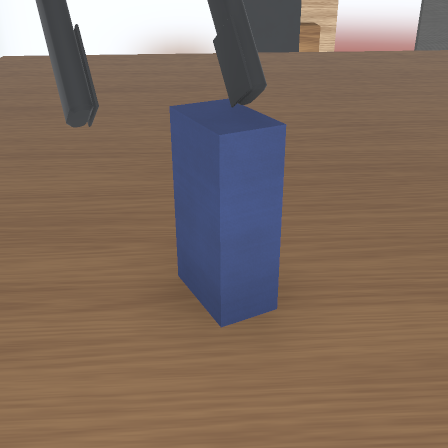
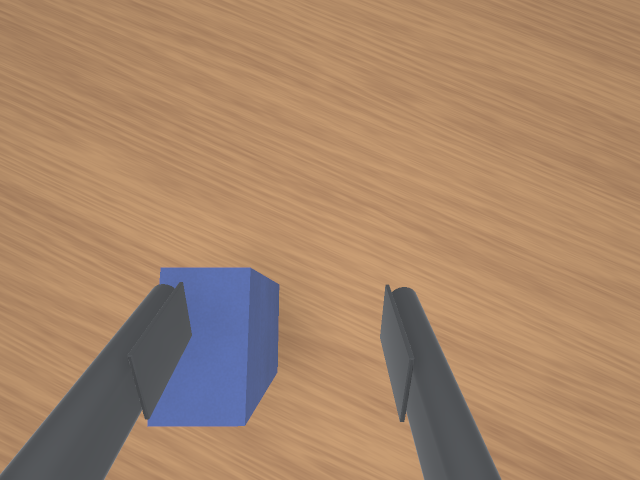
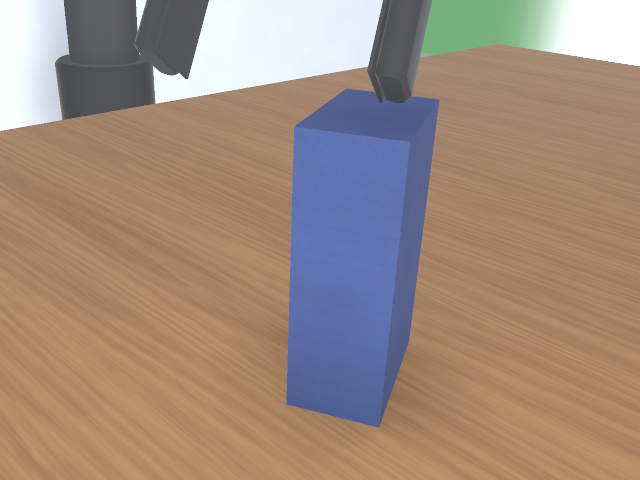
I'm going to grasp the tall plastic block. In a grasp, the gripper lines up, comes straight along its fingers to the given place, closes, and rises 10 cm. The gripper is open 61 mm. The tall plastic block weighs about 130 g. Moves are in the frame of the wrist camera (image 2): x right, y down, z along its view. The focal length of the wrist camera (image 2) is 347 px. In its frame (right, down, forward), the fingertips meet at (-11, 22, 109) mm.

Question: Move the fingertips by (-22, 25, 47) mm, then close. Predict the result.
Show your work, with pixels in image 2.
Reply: Open fingertips: (179, 344) and (315, 346)
Their height above the table: 51 mm
Way in: clear.
The fingers overlap it by 46 mm from their tips.
Width at the pads: 30 mm
Once gripped, the pads press on it head-on.
Weight: about 130 g
Center of mass: (234, 333)
The pads can hold that.
Answer: It's held firmly, and lifts cleanly.

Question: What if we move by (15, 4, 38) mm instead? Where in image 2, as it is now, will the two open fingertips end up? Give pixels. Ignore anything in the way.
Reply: (256, 302) and (401, 303)

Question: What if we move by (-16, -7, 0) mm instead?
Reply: (138, 288) and (332, 290)

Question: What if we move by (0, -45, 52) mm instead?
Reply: (230, 189) and (362, 191)

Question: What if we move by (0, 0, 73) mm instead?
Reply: (241, 281) and (357, 282)
